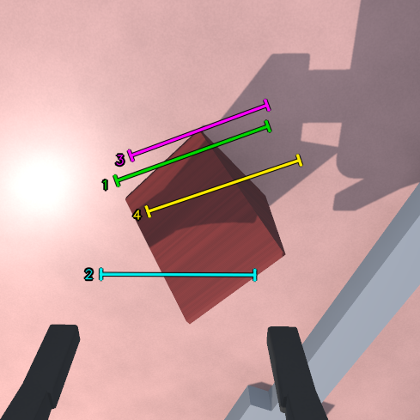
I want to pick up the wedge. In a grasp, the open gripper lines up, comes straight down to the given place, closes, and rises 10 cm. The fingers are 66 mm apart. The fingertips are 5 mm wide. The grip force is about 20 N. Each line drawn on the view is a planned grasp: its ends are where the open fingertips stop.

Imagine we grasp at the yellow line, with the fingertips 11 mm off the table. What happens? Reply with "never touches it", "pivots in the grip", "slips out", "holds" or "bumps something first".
bumps something first
